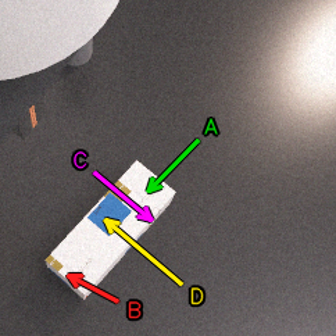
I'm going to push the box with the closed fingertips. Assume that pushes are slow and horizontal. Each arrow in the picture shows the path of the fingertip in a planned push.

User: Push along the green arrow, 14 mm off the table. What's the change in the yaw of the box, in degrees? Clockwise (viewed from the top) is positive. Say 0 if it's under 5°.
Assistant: 0
